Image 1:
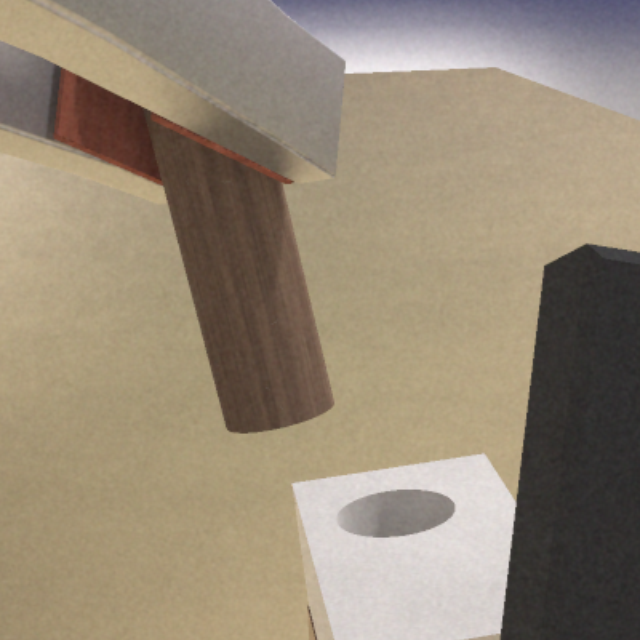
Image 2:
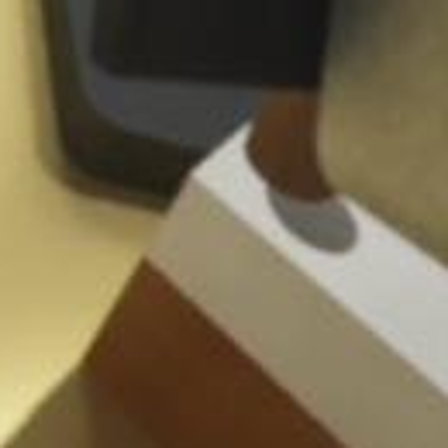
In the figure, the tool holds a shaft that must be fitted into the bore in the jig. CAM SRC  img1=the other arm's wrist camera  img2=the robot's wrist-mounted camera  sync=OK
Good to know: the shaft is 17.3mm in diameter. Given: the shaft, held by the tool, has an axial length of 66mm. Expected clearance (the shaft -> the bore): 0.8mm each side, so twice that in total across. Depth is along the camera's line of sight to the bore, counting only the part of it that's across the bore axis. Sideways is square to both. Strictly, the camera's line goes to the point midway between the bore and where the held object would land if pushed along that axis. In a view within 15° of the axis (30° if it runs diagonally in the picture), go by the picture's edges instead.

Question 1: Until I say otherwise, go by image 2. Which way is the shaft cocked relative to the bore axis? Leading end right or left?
Right

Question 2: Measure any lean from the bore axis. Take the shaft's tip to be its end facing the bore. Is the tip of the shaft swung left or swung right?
It's swung right.

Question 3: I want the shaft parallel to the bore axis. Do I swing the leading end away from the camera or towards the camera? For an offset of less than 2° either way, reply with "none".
Towards

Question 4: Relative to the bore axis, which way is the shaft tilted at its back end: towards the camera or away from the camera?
Towards

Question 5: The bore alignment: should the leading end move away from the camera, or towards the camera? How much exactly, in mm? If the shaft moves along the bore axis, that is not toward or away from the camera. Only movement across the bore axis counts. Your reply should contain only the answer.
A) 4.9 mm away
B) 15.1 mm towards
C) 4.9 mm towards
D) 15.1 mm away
D

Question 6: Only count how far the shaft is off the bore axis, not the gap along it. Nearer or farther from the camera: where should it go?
farther

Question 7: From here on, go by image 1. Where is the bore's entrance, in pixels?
(395, 512)

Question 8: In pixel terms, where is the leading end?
(280, 414)

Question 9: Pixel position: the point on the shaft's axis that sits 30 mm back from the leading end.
(233, 225)

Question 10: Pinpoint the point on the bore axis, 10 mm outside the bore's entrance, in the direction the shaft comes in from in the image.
(389, 453)

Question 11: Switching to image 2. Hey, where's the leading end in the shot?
(293, 161)

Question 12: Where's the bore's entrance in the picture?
(312, 211)

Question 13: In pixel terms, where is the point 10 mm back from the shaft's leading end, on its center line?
(312, 117)

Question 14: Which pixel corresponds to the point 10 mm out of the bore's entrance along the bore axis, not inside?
(337, 174)

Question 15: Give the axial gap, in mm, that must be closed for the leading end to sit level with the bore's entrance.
16.9 mm

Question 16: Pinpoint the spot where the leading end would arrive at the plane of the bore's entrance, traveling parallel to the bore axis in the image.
(250, 228)

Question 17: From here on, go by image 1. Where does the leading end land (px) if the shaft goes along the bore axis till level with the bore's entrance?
(294, 514)

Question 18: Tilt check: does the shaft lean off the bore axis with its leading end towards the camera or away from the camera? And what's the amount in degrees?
Towards, 5°

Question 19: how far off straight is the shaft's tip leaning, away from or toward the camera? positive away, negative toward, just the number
-5°
